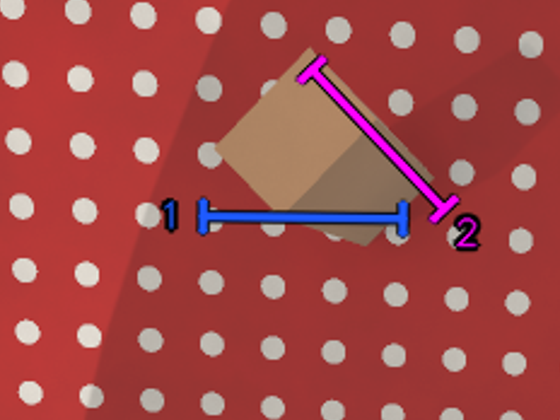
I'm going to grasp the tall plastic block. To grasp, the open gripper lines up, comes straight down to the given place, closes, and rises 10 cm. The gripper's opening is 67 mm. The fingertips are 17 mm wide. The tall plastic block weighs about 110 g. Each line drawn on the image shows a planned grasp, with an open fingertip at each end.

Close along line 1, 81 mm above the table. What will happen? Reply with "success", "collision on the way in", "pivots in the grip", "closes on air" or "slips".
slips
